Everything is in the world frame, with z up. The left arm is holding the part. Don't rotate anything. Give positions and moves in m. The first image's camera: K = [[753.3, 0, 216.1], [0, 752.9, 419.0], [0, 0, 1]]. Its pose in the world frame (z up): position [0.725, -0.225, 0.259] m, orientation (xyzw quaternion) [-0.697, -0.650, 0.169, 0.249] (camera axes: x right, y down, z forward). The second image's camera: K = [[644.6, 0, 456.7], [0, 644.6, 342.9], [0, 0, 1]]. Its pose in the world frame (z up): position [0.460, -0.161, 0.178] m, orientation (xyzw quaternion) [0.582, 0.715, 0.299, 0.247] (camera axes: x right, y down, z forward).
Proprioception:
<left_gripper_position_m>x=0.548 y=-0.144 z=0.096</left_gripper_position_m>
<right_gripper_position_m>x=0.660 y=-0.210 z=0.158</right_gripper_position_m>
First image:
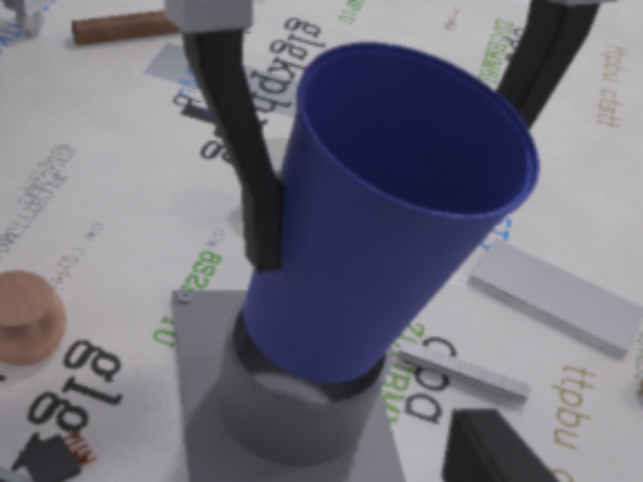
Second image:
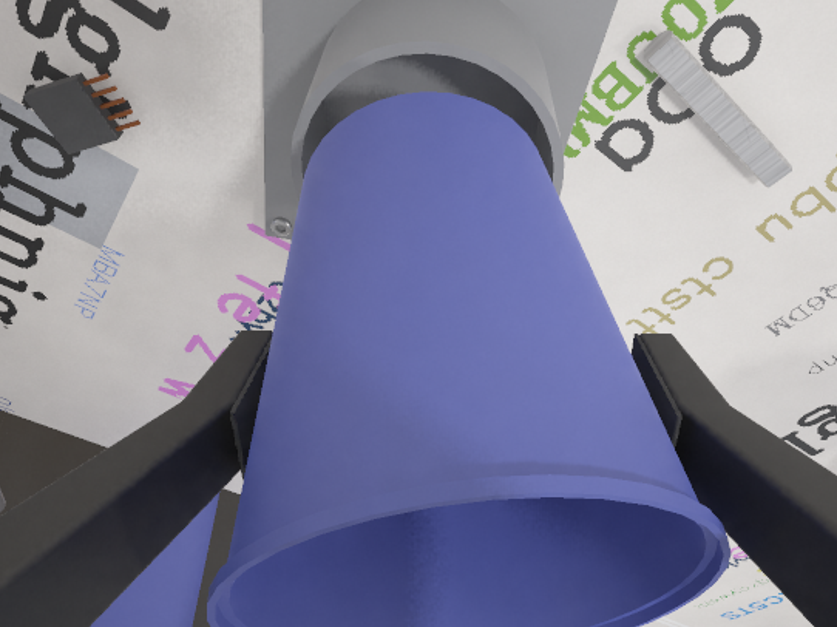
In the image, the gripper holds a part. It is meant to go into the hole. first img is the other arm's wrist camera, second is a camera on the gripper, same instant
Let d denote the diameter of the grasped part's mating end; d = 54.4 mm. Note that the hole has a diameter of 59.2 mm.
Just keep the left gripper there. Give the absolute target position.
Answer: x=0.548 y=-0.144 z=0.096
